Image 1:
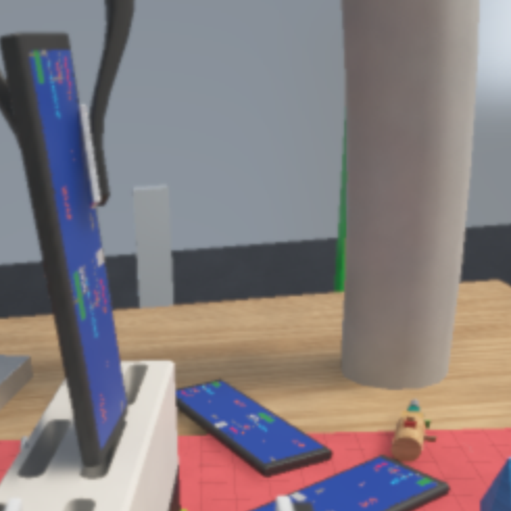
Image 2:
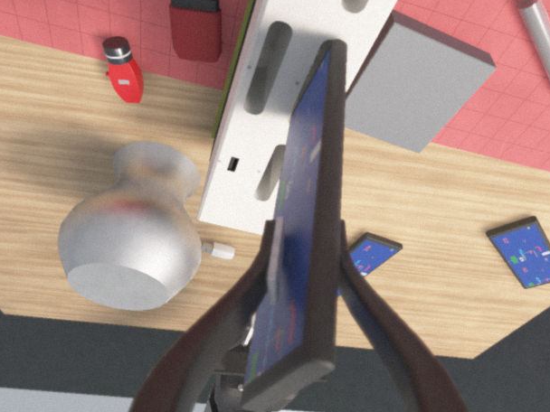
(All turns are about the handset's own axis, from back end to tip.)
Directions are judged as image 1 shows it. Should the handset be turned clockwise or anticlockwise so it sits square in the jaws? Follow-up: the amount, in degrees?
anticlockwise, 27°
